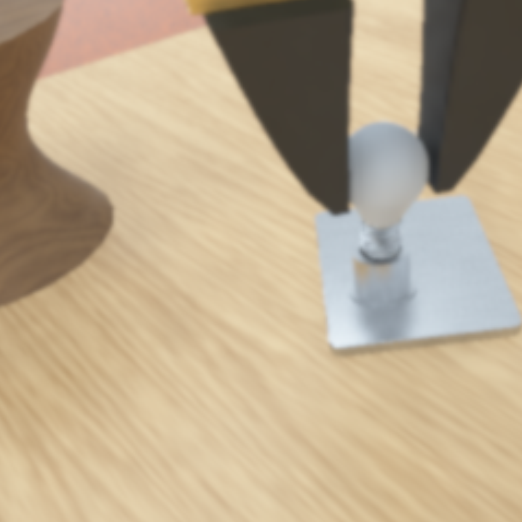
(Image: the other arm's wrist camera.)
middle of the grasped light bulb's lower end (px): (380, 246)
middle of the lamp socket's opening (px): (380, 249)
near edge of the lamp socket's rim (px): (381, 260)
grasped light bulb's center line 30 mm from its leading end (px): (382, 158)
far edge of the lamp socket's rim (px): (379, 237)
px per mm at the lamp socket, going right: 3.4
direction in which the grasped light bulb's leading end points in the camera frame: [0.02, 0.64, 0.77]
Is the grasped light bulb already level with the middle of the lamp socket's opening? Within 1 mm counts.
yes
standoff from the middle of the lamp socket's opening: 1.0 mm
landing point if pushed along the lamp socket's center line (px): (380, 249)
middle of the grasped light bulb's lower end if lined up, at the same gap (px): (380, 246)
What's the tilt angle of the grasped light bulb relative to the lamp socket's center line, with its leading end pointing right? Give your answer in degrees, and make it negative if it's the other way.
-4
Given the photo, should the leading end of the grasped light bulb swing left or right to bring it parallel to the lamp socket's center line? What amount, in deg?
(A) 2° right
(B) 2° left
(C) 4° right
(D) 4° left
C
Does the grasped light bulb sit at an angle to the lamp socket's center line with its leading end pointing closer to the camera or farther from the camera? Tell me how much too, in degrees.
farther, 8°
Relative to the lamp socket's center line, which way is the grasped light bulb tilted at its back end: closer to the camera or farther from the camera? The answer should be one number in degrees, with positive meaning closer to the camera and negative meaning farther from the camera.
8
